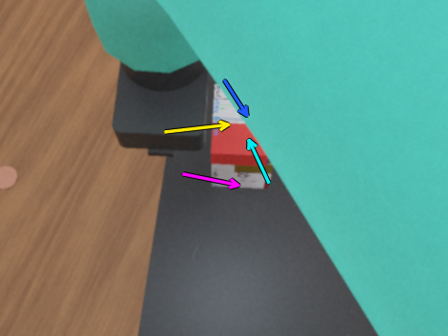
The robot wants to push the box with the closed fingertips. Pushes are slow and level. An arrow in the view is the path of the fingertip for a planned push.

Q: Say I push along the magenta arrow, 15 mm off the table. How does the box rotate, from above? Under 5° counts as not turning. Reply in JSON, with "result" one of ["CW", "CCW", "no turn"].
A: {"result": "CCW"}

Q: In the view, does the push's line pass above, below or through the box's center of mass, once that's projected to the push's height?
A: Below it

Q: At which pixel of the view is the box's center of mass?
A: [242, 138]

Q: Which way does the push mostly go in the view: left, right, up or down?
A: right

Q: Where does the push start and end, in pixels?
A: From [183, 174] to [238, 185]
